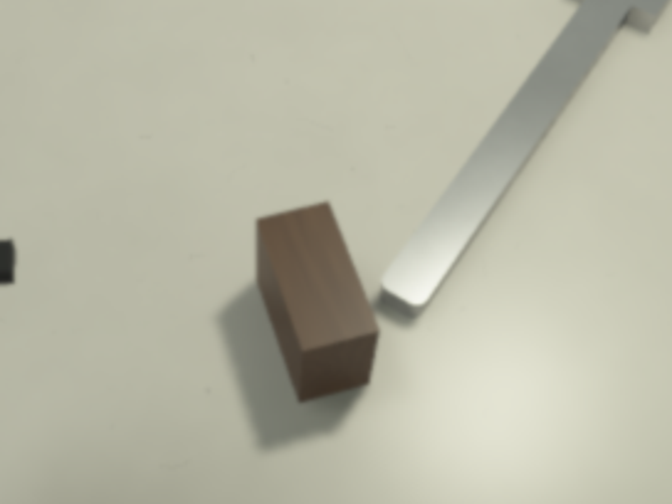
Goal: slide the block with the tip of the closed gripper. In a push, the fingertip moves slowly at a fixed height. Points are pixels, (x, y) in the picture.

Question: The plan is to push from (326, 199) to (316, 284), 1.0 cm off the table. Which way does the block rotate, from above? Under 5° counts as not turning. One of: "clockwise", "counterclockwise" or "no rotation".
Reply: no rotation
